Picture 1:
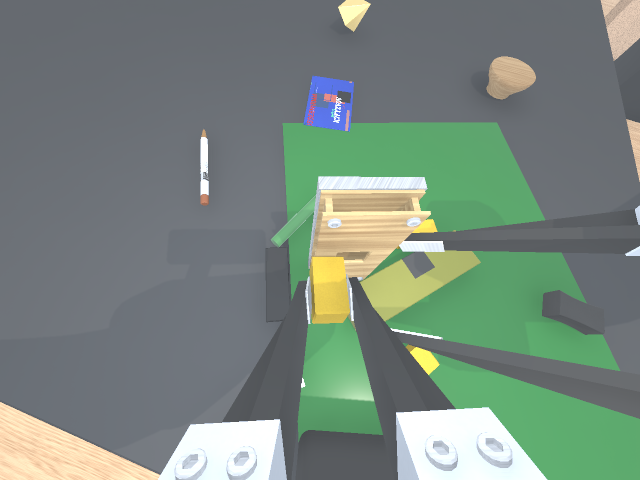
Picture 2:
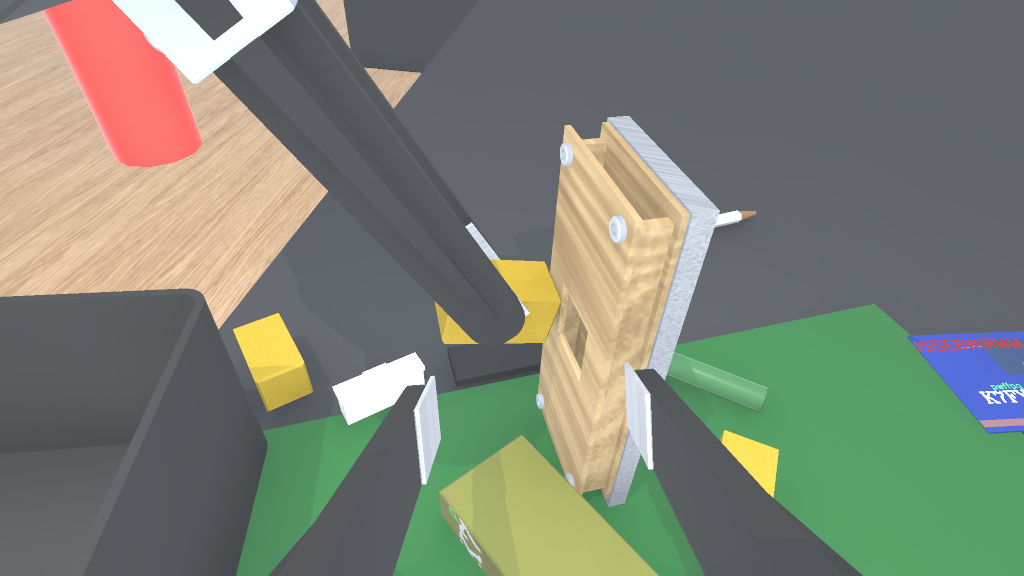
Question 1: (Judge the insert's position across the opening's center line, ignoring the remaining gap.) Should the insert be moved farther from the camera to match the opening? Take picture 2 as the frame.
No

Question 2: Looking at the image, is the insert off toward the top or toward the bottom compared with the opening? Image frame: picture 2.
It's off toward the top of the image.

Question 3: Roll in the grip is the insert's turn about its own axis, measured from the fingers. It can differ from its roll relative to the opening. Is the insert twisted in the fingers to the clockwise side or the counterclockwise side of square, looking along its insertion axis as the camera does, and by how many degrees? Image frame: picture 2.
the clockwise side, 10 degrees

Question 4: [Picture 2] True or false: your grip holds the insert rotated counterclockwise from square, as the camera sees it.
False

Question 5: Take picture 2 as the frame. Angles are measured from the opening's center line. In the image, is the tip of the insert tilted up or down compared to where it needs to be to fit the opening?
down

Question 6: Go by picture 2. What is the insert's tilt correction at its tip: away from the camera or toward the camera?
The tip needs 8° toward the camera.
